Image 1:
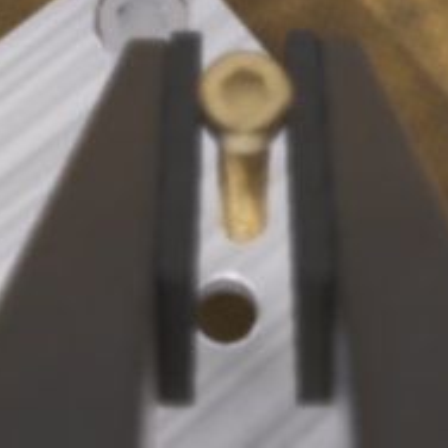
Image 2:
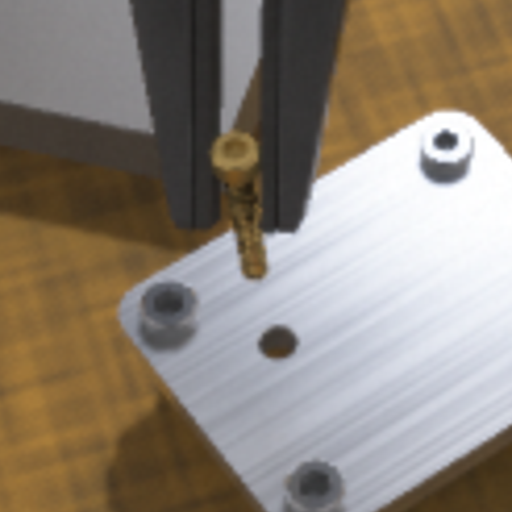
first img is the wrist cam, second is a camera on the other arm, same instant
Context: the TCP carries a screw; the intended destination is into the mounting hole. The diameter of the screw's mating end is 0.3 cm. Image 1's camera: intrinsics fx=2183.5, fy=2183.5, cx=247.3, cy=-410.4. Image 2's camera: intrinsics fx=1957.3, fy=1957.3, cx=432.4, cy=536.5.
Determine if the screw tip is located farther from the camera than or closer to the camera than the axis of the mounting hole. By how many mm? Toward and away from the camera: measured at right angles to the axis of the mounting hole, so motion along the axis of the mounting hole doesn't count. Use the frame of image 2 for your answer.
Closer, 1.5 mm
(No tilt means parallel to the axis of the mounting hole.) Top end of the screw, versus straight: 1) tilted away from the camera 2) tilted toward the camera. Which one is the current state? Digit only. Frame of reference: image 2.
2
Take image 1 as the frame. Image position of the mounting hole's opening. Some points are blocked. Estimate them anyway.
(225, 310)
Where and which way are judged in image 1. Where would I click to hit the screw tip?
(242, 220)
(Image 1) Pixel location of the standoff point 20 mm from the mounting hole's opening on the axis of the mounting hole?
(223, 233)
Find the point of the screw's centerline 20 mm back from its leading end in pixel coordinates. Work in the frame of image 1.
(244, 100)
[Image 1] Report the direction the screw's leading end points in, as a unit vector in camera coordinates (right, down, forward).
[-0.01, 0.55, 0.84]
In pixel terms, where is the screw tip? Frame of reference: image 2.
(255, 270)
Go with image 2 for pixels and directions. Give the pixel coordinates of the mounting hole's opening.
(277, 342)
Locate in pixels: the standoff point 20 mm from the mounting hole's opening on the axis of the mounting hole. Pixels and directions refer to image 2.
(264, 236)
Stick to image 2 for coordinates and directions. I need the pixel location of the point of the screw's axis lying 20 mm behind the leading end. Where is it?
(236, 157)
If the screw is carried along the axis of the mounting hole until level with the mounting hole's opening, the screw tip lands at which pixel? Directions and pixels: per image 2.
(266, 354)
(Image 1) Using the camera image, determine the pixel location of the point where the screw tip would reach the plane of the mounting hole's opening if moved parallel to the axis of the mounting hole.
(242, 283)
